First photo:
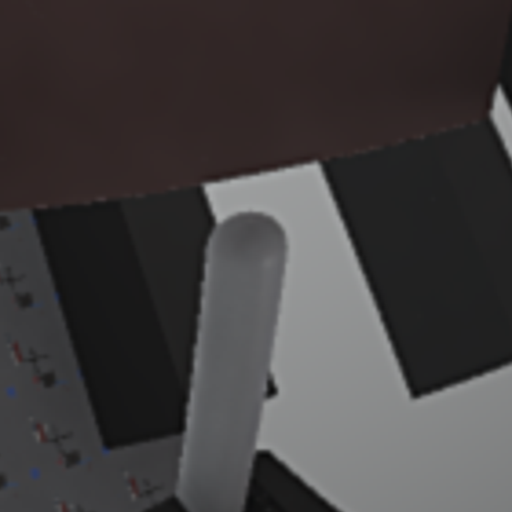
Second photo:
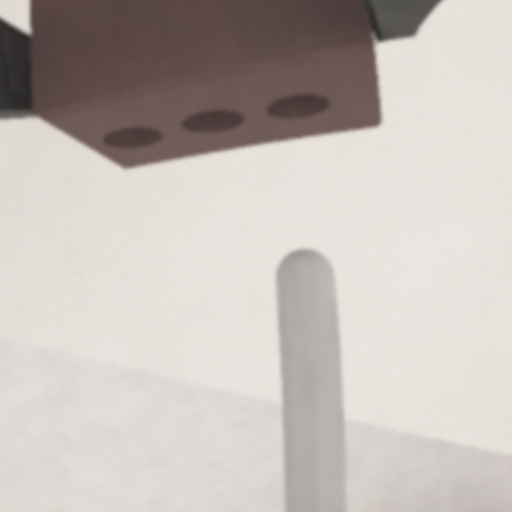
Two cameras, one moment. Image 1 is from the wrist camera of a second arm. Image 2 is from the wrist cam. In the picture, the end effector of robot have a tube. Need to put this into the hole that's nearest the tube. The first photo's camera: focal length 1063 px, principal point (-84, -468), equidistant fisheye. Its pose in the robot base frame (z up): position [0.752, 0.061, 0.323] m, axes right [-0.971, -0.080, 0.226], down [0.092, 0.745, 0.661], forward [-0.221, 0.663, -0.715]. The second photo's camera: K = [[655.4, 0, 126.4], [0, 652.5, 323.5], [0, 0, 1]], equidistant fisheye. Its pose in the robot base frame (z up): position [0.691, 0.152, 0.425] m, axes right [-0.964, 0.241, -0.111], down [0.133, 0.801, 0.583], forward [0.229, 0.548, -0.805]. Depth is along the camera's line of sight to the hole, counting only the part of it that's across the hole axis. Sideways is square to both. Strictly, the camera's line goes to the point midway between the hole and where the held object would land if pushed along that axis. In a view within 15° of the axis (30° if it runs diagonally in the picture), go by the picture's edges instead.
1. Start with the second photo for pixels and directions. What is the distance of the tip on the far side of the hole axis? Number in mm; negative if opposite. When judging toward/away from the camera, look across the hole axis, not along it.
3.6
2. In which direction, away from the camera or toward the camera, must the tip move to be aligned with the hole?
toward
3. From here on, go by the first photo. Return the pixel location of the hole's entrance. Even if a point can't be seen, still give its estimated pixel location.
(301, 69)
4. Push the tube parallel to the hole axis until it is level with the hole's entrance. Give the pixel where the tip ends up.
(270, 62)
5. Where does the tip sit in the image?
(251, 218)
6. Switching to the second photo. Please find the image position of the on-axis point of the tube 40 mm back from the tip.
(314, 448)
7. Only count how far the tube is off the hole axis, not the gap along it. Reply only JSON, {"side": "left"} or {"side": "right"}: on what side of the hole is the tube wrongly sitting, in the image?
{"side": "left"}
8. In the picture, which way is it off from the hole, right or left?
left
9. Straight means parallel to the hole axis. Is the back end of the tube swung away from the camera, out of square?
No
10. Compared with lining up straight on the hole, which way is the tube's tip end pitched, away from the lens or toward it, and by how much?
Away from the lens, 6°
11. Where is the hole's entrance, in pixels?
(298, 107)
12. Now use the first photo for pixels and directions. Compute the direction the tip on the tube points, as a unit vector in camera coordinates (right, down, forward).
[-0.03, -1.00, 0.04]
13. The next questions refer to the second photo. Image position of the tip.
(302, 249)
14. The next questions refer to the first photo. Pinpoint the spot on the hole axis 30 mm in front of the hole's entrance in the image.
(278, 229)
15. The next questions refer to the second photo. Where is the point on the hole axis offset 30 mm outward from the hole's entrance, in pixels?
(317, 248)
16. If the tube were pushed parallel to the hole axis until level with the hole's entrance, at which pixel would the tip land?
(285, 114)
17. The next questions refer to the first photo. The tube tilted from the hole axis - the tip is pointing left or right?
left
